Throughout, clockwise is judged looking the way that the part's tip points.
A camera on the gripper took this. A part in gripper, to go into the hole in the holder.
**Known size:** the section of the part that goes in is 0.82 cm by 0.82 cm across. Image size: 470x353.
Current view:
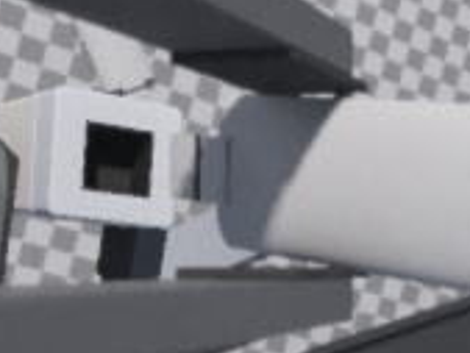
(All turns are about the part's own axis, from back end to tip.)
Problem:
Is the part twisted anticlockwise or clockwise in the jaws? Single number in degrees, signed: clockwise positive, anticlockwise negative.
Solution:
-1
